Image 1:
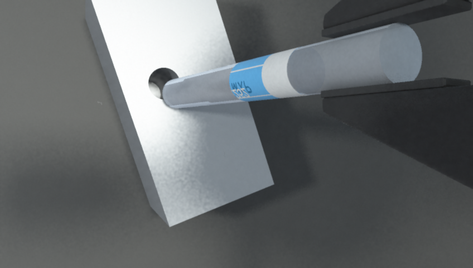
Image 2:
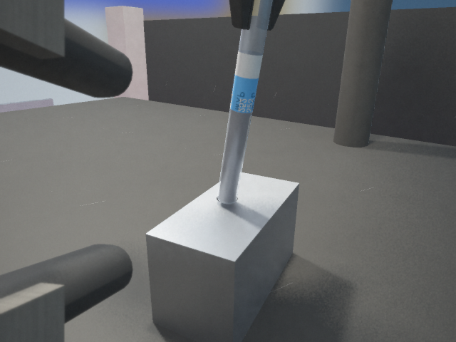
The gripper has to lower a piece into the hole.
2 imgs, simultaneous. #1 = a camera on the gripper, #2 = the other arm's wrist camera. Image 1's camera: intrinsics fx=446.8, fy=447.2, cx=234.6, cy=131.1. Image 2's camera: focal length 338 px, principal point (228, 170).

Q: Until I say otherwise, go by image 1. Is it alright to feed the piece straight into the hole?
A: Not yet. Tilt the piece's back end 11° left, pivoting on its tip. Move the piece 4 mm left and 4 mm up in the image. Then slide it straight in.
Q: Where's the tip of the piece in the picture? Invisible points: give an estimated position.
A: (175, 93)
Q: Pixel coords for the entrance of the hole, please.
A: (164, 83)
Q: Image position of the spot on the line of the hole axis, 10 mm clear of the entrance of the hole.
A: (169, 80)
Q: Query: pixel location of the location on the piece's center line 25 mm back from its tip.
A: (205, 88)
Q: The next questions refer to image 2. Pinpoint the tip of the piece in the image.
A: (226, 199)
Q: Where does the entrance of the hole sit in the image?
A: (227, 198)
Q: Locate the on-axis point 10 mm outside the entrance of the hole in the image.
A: (227, 181)
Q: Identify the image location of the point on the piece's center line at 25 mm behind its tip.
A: (233, 156)
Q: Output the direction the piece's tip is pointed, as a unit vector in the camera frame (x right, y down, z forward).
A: [-0.14, 0.87, 0.48]
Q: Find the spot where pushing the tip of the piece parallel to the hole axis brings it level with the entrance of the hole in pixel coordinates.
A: (226, 202)
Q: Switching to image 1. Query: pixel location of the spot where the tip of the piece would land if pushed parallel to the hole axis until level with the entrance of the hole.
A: (174, 94)
